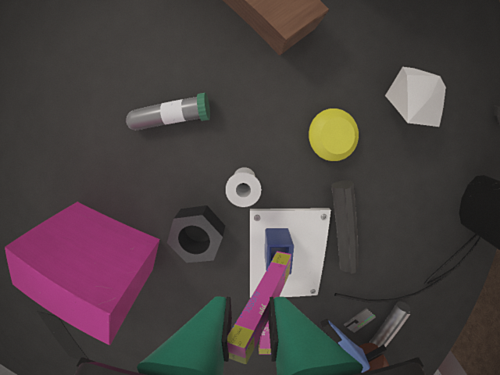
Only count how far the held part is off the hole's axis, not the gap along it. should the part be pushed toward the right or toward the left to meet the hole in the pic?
toward the left
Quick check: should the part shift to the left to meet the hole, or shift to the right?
It should shift to the left.
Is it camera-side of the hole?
Yes.
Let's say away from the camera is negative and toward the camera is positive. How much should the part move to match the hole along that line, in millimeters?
-8.7 mm
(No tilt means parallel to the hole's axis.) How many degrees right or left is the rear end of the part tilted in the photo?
24° left.
